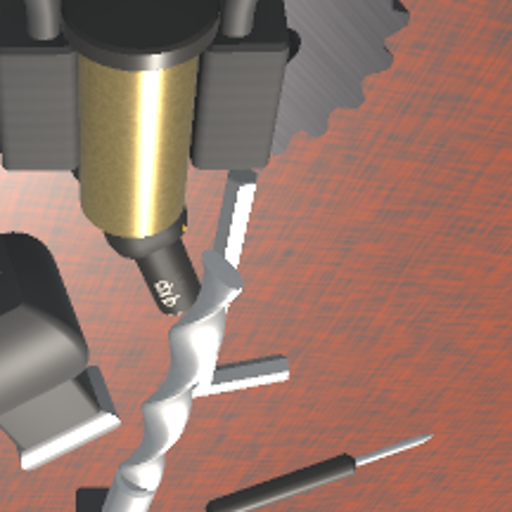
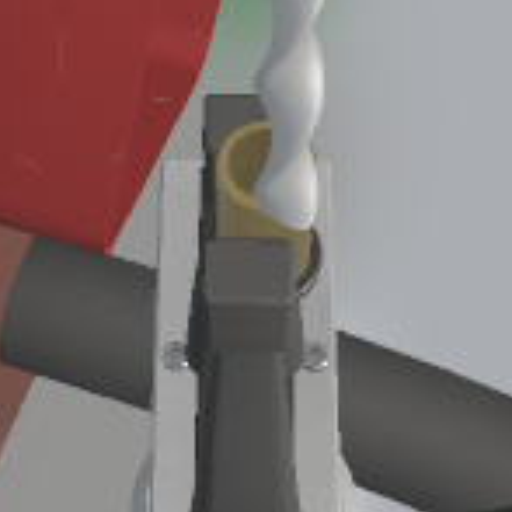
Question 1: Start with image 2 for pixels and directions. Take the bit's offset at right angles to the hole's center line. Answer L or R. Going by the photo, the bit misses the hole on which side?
R

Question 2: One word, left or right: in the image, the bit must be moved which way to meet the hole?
left

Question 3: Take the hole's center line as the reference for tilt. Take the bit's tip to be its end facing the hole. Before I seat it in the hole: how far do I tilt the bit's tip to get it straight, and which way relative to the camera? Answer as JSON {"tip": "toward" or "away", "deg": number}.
{"tip": "away", "deg": 10}

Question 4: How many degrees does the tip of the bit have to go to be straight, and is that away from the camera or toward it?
10°, away from the camera

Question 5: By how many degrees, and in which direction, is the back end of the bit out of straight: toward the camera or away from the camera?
10°, away from the camera

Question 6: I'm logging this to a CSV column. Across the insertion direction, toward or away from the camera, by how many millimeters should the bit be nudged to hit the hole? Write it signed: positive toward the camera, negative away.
-11

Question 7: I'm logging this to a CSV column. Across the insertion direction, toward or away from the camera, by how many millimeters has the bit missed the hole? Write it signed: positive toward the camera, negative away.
11

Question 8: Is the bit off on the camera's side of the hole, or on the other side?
the camera's side
